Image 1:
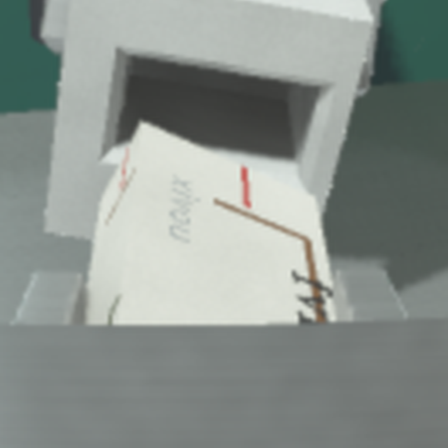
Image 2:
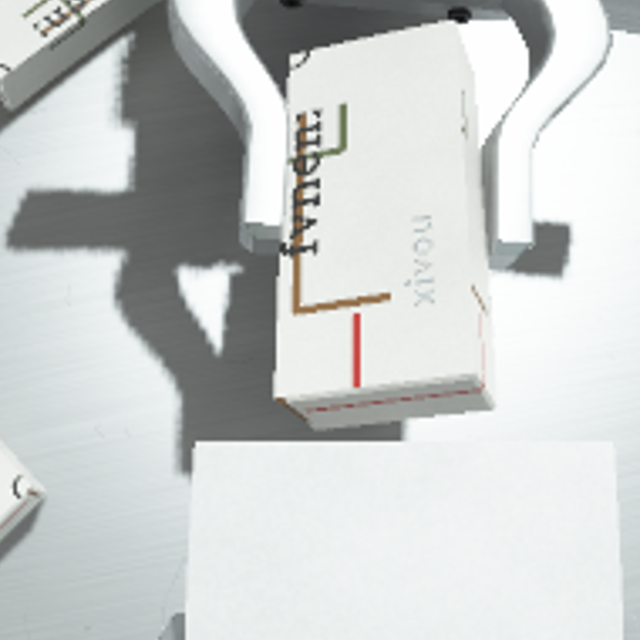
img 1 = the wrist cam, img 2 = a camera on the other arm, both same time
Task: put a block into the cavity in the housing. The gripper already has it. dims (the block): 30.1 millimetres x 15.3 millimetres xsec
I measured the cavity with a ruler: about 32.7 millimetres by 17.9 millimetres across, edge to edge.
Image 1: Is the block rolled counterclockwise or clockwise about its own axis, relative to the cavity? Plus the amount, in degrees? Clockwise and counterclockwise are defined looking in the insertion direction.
16.7° clockwise
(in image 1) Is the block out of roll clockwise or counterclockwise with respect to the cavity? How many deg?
16.7° clockwise
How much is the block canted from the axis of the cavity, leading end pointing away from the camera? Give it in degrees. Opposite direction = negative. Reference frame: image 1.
-0.2
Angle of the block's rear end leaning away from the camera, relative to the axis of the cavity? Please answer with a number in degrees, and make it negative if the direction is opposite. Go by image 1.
+0.2
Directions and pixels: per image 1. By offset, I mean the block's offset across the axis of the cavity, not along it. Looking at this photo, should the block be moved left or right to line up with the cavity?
It should be moved right.
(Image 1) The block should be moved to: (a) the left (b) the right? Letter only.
b
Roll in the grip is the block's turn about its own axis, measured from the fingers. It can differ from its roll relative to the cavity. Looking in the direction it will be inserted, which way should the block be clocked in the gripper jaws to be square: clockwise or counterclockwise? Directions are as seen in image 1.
Counterclockwise
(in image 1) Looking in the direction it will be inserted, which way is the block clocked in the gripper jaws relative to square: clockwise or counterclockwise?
Clockwise
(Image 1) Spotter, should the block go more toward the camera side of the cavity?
Yes
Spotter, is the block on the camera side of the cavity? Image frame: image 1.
No
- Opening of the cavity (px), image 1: [215, 123]
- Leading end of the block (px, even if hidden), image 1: [208, 196]
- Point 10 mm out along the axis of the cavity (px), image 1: [215, 152]
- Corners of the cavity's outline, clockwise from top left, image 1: [126, 58], [321, 91], [298, 183], [113, 153]
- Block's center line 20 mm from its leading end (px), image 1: [209, 272]
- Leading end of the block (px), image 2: [388, 406]
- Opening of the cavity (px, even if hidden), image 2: [386, 488]
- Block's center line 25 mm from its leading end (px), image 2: [386, 258]
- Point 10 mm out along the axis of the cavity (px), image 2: [387, 419]
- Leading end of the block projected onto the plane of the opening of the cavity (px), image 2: [387, 497]
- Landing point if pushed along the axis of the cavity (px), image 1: [209, 152]
